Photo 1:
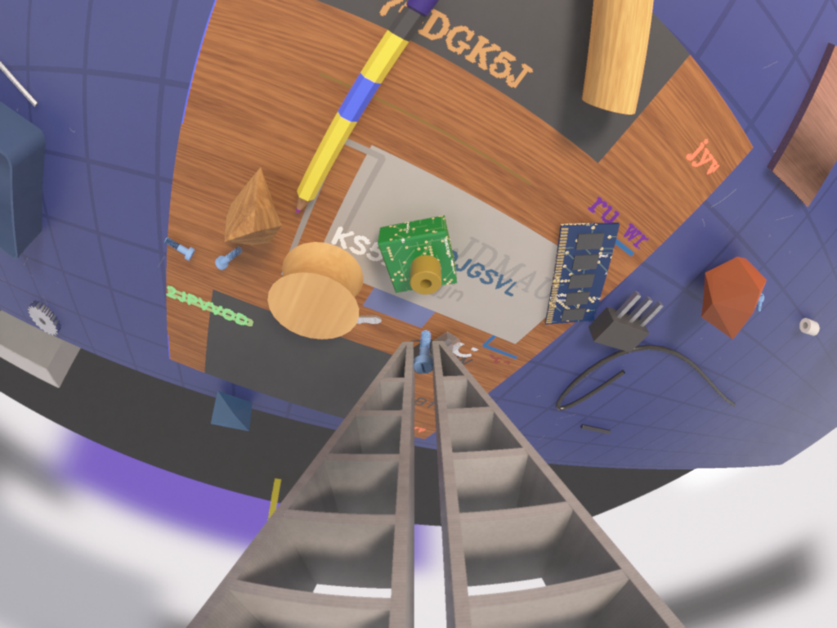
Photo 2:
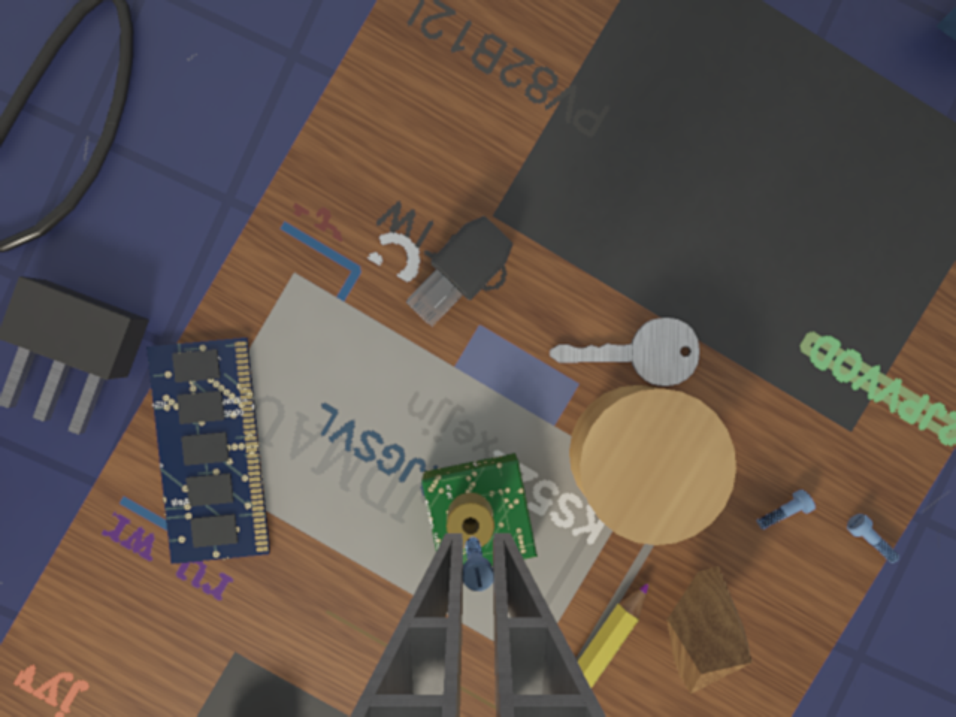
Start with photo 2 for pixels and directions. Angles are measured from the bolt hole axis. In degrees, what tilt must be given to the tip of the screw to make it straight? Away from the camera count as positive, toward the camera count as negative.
+6°
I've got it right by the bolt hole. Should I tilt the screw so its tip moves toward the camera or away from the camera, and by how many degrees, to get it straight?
Tip away from the camera, 6°
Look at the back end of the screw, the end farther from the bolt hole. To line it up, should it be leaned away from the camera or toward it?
Toward it
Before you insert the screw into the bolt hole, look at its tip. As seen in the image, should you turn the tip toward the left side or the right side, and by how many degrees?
The right side, 3 degrees
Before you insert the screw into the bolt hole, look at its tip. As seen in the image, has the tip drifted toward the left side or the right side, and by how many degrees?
The left side, 3 degrees
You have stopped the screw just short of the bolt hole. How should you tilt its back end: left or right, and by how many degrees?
Left, 3°
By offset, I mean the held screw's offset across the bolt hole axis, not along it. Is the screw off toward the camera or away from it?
toward
